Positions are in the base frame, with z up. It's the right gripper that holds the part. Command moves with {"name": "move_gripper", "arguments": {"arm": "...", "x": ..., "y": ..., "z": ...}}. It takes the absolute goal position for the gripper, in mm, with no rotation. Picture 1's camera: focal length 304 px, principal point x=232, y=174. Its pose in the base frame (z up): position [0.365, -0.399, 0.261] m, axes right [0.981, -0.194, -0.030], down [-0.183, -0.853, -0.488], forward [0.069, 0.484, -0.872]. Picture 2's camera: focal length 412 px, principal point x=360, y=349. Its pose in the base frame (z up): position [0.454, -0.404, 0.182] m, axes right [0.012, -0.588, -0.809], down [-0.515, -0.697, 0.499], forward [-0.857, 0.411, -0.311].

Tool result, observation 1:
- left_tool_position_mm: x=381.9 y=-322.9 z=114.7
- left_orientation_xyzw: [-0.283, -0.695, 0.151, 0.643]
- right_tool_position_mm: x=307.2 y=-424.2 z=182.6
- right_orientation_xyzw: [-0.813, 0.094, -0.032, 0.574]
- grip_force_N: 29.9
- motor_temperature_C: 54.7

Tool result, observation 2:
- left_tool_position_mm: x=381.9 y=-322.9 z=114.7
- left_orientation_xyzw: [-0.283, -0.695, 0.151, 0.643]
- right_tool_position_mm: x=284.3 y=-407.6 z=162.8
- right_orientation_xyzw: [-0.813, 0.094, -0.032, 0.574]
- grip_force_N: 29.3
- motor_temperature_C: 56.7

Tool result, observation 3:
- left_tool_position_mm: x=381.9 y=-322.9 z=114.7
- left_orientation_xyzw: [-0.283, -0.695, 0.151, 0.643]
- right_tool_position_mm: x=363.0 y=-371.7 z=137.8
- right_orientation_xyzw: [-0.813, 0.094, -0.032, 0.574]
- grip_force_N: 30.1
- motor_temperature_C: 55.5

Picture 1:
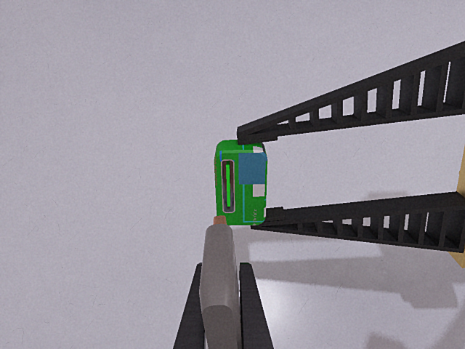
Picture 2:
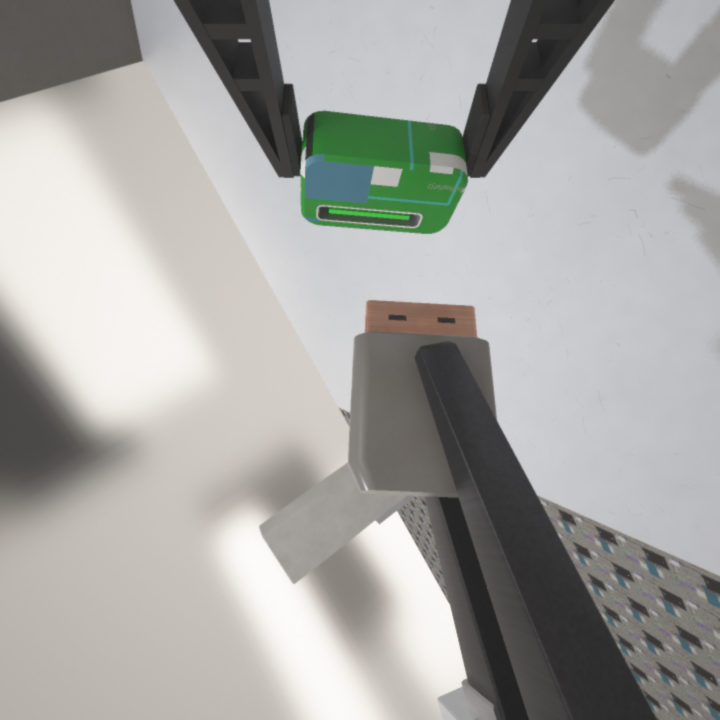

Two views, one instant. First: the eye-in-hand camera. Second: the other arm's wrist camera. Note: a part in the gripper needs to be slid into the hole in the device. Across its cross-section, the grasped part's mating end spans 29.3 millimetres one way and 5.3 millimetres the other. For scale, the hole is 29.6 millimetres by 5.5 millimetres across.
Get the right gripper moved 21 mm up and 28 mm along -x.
{"name": "move_gripper", "arguments": {"arm": "right", "x": 335.0, "y": -371.7, "z": 158.8}}
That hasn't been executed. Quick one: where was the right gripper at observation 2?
x=284.3 y=-407.6 z=162.8
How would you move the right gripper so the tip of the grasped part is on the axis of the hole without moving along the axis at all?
{"name": "move_gripper", "arguments": {"arm": "right", "x": 366.5, "y": -364.4, "z": 149.0}}
